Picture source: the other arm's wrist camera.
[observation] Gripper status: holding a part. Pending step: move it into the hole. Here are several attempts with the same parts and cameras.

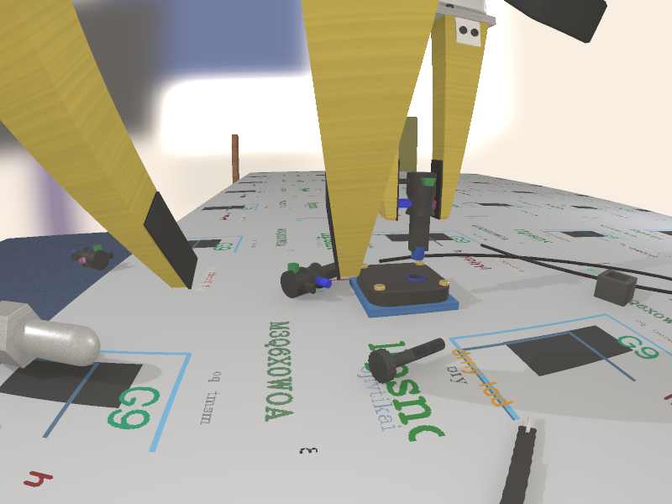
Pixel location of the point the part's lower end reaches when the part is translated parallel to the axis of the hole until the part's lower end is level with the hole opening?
[416, 276]
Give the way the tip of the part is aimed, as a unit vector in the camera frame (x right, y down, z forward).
[0.00, 0.96, 0.27]

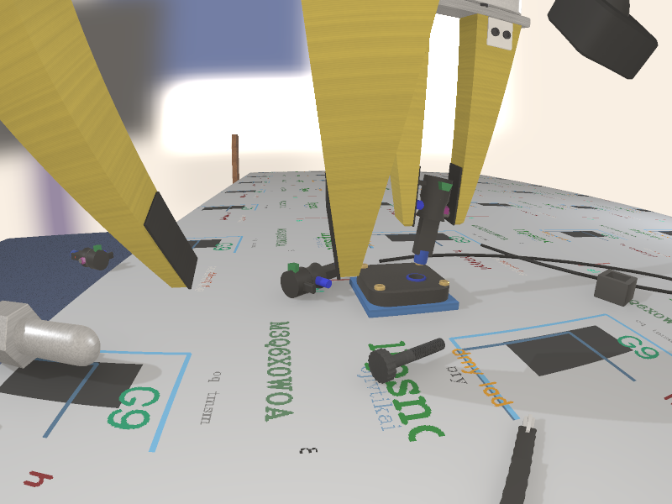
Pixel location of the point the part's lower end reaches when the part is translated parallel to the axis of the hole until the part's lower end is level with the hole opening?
[418, 278]
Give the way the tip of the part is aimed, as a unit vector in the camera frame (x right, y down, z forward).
[-0.18, 0.96, 0.23]

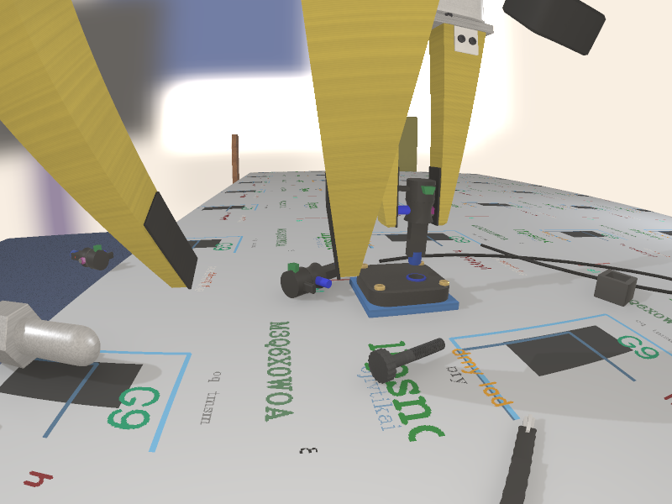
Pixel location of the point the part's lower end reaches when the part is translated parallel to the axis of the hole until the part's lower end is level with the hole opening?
[413, 274]
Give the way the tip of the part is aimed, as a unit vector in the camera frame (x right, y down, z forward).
[-0.03, 0.95, 0.31]

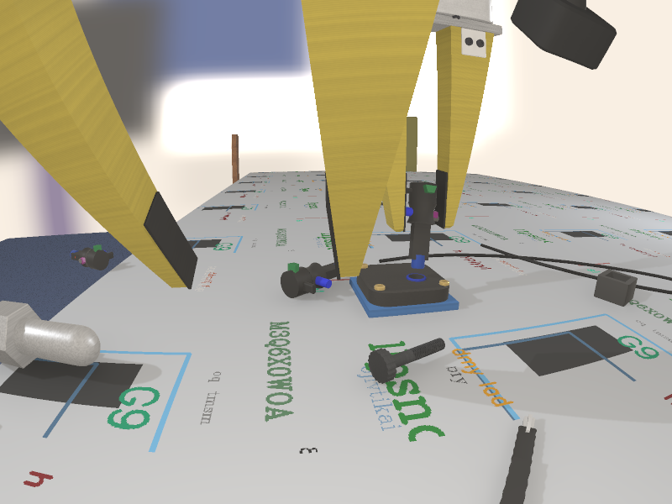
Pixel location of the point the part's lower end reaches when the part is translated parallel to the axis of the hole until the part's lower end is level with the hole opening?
[417, 276]
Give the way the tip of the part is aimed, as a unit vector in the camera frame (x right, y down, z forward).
[-0.08, 1.00, 0.01]

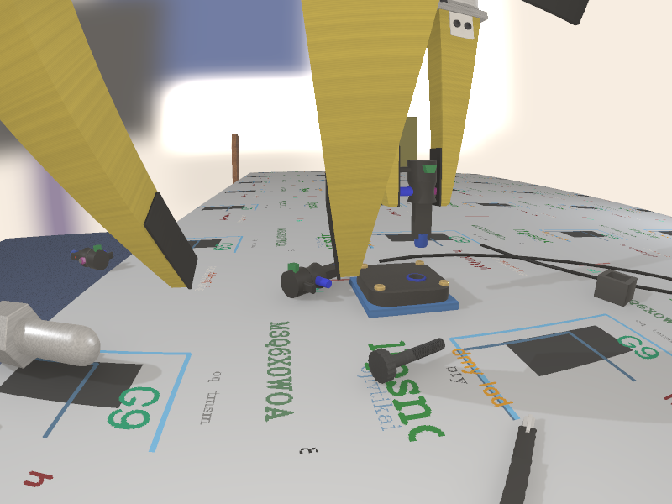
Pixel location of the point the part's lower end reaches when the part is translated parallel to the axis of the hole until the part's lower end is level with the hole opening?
[418, 274]
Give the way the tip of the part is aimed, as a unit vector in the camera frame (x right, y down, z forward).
[0.03, 0.96, 0.28]

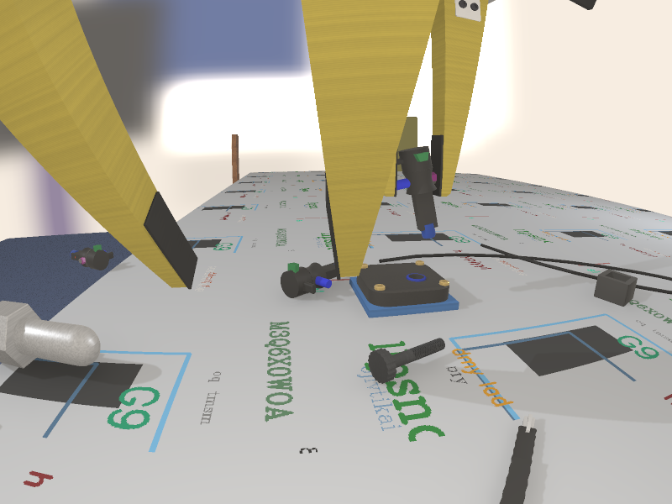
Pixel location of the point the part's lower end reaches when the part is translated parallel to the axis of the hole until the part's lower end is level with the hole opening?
[426, 279]
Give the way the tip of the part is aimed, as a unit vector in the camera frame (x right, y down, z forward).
[0.22, 0.93, 0.29]
